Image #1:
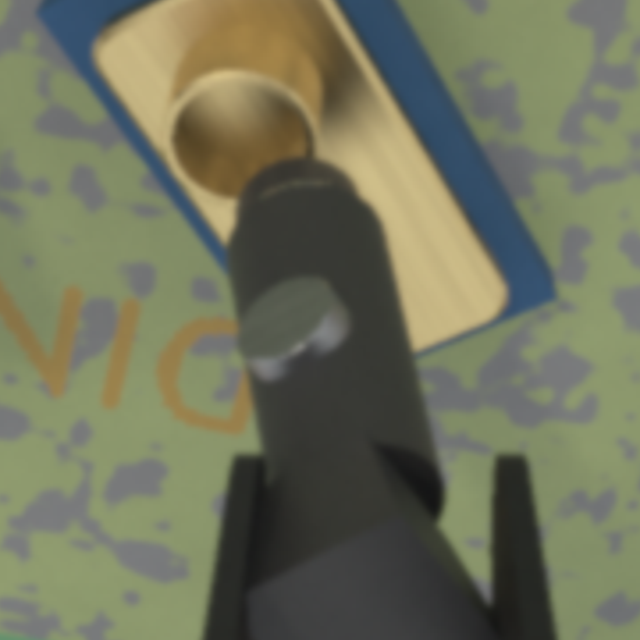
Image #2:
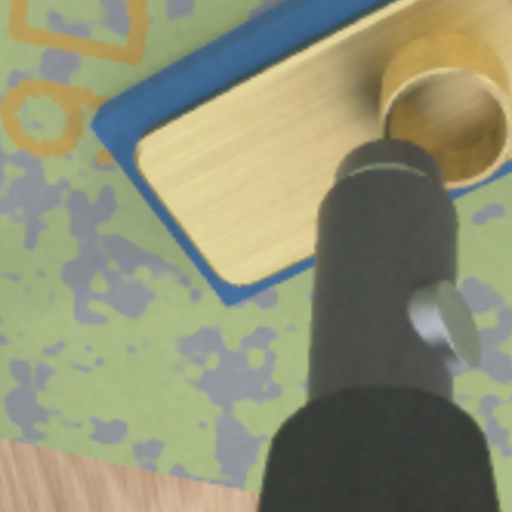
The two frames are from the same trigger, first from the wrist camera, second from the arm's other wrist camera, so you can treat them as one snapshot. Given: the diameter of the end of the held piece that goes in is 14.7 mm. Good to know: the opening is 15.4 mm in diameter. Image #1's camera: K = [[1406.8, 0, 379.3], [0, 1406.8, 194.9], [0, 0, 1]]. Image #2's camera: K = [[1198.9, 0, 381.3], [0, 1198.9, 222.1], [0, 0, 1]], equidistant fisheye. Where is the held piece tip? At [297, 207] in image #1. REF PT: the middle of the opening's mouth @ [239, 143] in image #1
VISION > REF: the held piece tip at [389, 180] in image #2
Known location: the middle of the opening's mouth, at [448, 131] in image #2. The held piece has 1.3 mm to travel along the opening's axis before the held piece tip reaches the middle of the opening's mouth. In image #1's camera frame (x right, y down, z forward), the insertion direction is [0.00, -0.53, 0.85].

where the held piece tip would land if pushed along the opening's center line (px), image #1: [298, 201]

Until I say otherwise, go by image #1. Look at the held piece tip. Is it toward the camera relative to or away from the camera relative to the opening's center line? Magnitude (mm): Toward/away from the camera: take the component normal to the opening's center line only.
away, 7 mm
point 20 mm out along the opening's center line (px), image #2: [454, 209]
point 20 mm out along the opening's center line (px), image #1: [222, 241]
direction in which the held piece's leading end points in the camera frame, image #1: [-0.16, -0.55, 0.82]
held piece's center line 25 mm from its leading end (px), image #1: [326, 344]

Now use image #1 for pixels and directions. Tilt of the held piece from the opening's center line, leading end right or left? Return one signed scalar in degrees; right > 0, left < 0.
-10

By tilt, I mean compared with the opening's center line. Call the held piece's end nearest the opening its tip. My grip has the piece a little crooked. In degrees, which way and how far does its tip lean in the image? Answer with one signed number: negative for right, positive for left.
10°
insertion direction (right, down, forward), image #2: [0.01, -0.52, 0.85]
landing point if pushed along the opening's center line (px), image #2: [389, 175]

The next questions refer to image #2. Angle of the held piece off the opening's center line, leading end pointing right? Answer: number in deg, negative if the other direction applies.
+1

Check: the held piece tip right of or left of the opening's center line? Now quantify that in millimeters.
left, 8 mm
